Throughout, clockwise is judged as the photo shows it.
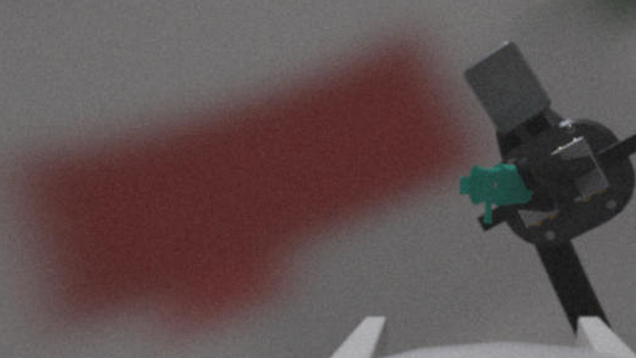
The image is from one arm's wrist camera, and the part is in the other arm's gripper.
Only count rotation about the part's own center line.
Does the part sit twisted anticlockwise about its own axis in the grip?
No
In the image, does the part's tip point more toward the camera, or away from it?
Toward
